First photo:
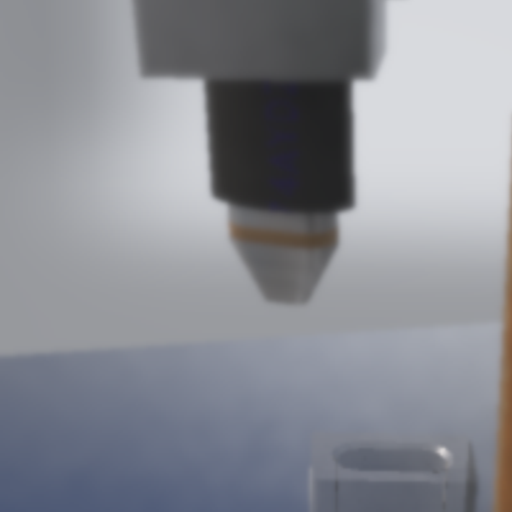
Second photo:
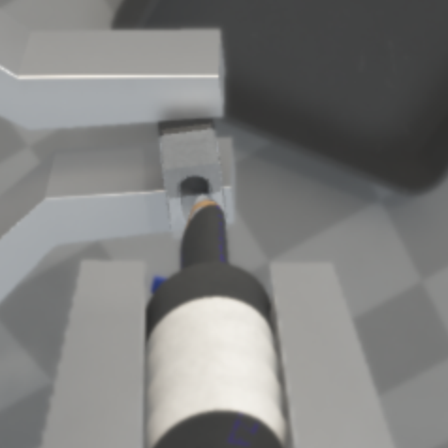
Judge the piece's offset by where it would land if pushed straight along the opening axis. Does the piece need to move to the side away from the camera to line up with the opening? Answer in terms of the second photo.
Yes

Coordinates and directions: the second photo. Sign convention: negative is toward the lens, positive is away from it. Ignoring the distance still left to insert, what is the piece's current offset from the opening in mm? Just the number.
-7.3

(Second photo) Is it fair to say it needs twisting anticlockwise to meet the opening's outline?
Yes

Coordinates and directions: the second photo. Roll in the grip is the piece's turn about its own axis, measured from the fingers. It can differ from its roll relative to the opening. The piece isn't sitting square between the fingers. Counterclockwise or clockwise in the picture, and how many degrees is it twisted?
Clockwise, 14°

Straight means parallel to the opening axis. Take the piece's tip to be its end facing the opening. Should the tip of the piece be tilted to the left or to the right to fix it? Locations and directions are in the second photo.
The tip should be tilted to the left.

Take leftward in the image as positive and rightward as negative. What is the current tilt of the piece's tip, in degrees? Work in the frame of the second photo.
-2°

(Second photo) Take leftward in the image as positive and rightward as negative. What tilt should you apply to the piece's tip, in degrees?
2°

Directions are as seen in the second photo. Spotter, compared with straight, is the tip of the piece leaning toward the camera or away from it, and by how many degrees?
Away from the camera, 3°
